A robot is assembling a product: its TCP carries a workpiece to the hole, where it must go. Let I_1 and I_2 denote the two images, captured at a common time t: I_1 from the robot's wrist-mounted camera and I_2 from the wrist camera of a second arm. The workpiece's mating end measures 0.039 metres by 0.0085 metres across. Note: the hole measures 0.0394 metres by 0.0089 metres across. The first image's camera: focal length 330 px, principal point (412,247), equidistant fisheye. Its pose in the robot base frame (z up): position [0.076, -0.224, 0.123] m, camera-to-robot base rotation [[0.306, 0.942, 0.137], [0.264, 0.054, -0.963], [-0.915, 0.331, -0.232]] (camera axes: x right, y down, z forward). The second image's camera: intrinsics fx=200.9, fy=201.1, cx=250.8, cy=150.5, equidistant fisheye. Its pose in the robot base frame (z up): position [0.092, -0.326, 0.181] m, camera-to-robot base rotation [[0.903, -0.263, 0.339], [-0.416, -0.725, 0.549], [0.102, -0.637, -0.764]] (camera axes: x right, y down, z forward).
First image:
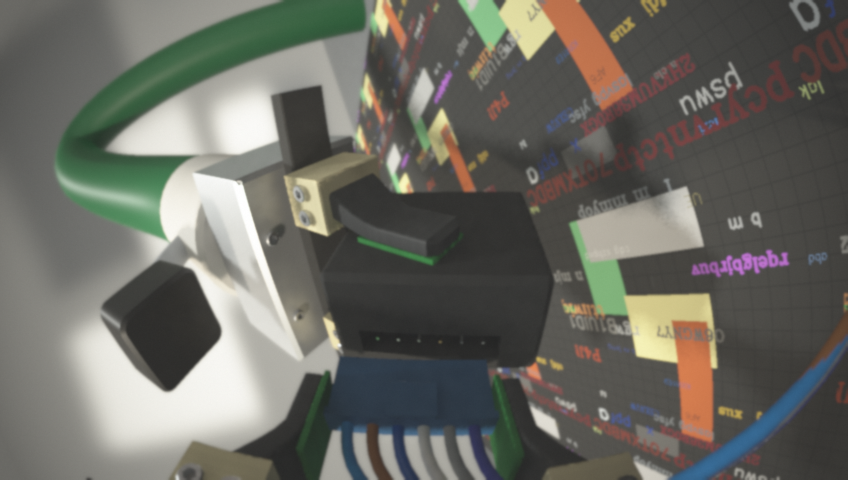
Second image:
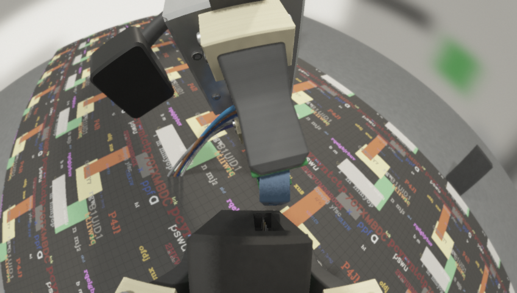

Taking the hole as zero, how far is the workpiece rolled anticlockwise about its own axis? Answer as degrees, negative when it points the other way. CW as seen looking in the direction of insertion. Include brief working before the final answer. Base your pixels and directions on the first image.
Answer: Across its leading end, its midline runs from (341,364) to (483,368)
Matched to the hole, that would run from (342,369) to (484,364)
So it's rolled about 5° clockwise
=> -5
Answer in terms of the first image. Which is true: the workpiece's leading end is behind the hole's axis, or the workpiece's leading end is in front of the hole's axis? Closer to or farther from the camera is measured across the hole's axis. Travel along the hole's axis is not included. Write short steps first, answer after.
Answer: The first image: leading end at (412,368), hole at (428,345)
The second image: leading end at (273,204), hole at (265,219)
Let g be the gap along the axis, d the offset away from the first image's camera, and s the offset to the right in the first image
s ≈ -3.4 mm
In the first image it looks 7.0 mm out along the axis: 0.75 g + 0.66 d + 0.02 s = 7.0
In the second image it looks 2.9 mm across the axis (right is positive): 1.0 d + 0.09 s = 2.9
Solving: g = 6.6 mm, d = 3.2 mm
=> behind
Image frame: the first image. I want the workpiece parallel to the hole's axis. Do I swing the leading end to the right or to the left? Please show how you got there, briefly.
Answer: Leading end at (412,368)
10 mm back along its center line: (411,399)
If it were straight, that would be at (406,398)
The difference has a component of 4.9 px to the right
At about 3.99 px/mm, that's 4.9 / 3.99 = 1.2 mm
Its back end leans asin(1.2 / 10) = 7° that way, so its leading end points to the left
=> right
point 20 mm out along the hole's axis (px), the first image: (419,406)
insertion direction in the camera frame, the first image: [0.15, -0.51, 0.85]
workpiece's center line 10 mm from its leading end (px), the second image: (273,177)
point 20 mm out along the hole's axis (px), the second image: (265,168)
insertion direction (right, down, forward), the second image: [-0.01, 0.99, -0.17]
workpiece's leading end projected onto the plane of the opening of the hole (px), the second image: (273,221)
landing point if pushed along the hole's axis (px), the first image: (415,350)
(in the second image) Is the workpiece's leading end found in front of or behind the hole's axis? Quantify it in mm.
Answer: in front, 3.6 mm
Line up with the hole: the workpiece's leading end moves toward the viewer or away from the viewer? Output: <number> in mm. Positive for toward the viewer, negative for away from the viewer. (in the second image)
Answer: -3.6
